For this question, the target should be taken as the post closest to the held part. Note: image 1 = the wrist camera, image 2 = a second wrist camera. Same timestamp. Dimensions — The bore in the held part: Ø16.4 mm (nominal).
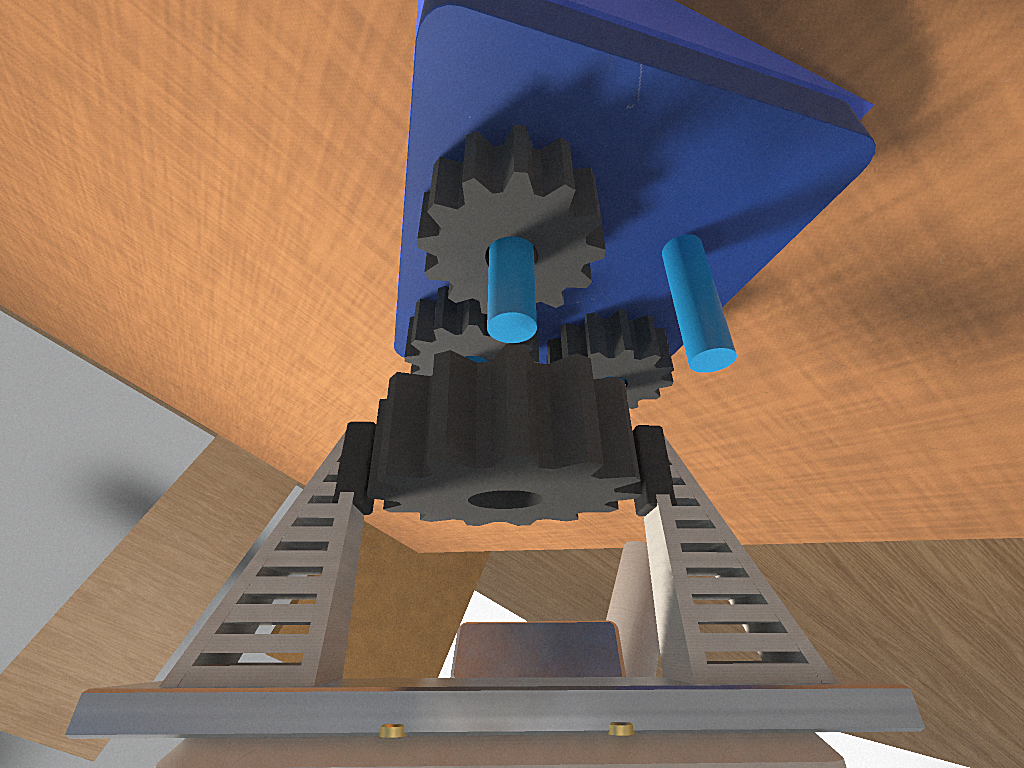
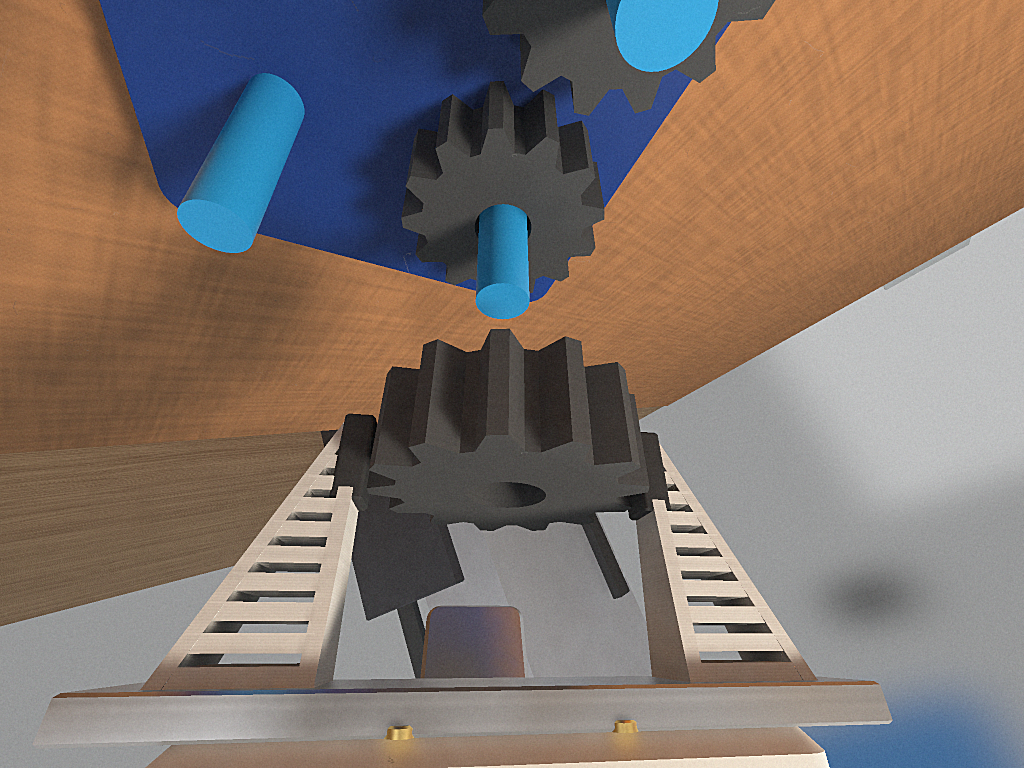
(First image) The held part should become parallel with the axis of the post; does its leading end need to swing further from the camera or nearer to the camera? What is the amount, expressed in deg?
2° further
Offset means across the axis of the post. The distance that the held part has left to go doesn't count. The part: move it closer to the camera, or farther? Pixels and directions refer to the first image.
Farther
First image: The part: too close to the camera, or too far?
Too close
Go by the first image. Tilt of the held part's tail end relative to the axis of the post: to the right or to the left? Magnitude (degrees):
1° right
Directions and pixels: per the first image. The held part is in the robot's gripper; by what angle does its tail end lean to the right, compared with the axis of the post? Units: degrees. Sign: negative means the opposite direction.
1
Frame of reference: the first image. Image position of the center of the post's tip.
(511, 328)
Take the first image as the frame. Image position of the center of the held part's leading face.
(504, 411)
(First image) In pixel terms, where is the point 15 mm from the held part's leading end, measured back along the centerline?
(505, 472)
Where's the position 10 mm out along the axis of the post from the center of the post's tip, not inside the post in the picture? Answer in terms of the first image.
(512, 358)
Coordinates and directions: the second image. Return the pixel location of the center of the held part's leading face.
(508, 407)
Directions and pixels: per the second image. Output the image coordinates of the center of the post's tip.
(502, 302)
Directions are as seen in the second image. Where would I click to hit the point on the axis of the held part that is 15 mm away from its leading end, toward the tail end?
(507, 467)
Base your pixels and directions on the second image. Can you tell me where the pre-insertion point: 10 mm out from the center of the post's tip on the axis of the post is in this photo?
(502, 333)
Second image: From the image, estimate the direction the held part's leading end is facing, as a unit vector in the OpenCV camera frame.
[0.01, -0.85, 0.53]
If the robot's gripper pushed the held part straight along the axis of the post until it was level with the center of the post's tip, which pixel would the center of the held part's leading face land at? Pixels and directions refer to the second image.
(508, 313)
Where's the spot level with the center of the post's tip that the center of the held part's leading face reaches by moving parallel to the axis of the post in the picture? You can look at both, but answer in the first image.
(504, 318)
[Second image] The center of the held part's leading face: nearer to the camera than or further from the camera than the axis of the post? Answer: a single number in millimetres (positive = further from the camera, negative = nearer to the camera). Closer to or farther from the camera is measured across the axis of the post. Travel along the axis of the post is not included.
4.7
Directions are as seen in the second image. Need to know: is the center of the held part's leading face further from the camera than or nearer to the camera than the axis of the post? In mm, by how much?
4.7 mm further
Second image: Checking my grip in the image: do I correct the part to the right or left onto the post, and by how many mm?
Left, 1.4 mm
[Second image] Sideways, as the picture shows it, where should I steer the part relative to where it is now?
Further left
